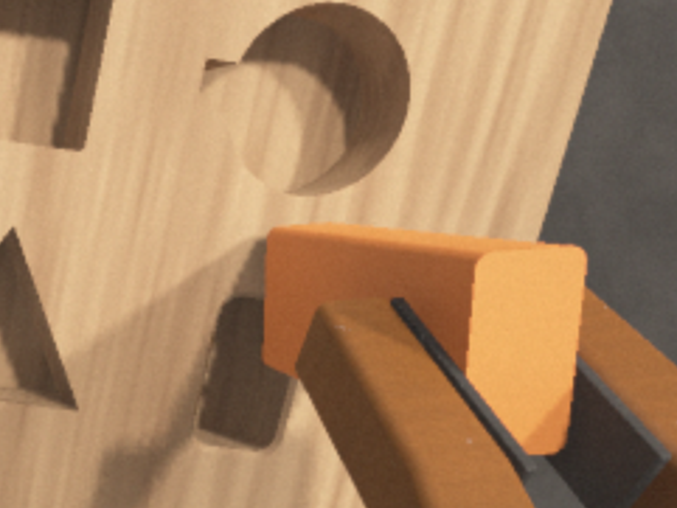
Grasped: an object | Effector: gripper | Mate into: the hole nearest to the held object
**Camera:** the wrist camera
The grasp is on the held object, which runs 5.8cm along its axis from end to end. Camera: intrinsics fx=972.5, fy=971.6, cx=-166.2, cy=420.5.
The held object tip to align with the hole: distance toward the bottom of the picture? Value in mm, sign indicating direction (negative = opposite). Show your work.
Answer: Tip at [300, 295], hole at [250, 376]
Gap along the axis ≈ 4.1 mm
Pushed straight in, it lands at [289, 292]
Its miss has a component of 92.1 px toward the top of the picture
Scale that way ≈ 5.74 px/mm
Offset = 92.1 / 5.74 = 16.0 mm
Answer: 16.0
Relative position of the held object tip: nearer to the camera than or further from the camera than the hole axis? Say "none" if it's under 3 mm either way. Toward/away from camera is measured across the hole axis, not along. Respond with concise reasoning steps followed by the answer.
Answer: Tip at [300, 295], hole at [250, 376]
Gap along the axis ≈ 4.1 mm
Pushed straight in, it lands at [289, 292]
Its miss has a component of 0.7 px further from the camera
Scale that way ≈ 5.28 px/mm
Offset = 0.7 / 5.28 = 0.1 mm
Answer: none
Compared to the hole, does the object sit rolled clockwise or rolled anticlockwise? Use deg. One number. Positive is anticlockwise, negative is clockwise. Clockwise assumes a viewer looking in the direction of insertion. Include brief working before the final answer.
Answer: Across its tip, its midline runs from [298, 365] to [303, 224]
Matched to the hole, that would run from [283, 364] to [319, 224]
So it's rolled about 12° anticlockwise
Answer: 12
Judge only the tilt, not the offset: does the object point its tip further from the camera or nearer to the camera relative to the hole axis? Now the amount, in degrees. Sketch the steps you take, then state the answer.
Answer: If it were straight, the object would be seen about 28° from end-on
It's seen about 25° from end-on
Its back end leans 28 - 25 = 3° nearer to the camera, so its tip points further from the camera
Answer: Further, 3 deg
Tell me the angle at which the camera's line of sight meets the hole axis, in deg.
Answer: 28 deg
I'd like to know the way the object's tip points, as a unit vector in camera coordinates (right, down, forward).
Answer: [0.02, -0.25, 0.97]
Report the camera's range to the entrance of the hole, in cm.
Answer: 19.2 cm
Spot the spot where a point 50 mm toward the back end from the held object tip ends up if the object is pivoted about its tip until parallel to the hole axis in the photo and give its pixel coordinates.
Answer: [502, 346]
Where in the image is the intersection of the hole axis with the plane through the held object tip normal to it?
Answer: [260, 381]
